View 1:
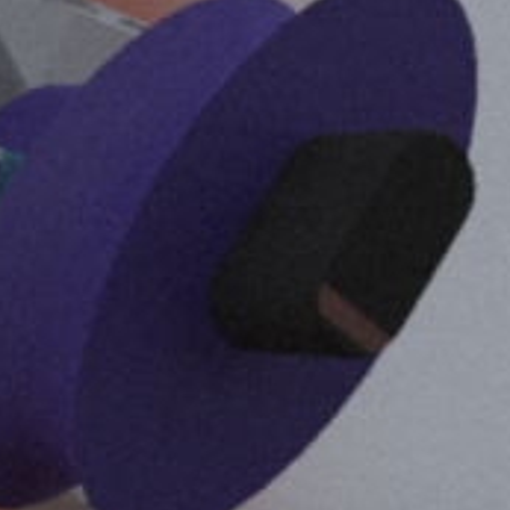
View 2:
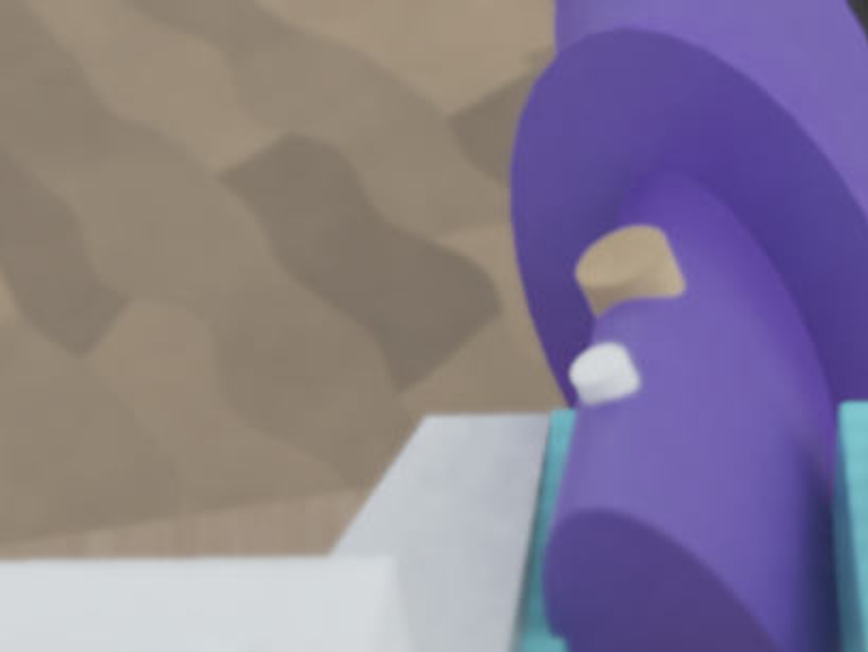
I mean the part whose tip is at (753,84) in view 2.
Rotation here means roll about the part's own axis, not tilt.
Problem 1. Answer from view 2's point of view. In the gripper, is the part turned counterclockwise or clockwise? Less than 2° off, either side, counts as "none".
Counterclockwise
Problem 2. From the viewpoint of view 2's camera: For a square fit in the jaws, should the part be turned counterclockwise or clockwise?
Clockwise
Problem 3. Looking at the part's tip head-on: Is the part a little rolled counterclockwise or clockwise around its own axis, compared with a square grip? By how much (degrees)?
19° clockwise
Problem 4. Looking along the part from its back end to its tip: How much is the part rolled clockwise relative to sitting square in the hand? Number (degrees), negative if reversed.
-19
